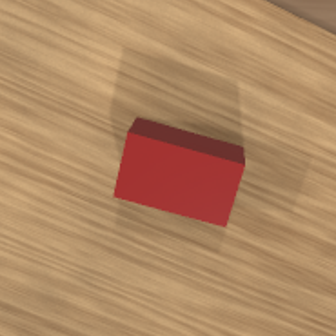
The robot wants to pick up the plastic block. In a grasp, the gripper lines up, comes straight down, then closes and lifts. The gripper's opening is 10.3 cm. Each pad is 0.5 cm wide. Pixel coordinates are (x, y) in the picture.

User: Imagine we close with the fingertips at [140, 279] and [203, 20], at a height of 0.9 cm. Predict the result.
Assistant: It's held firmly, and lifts cleanly.
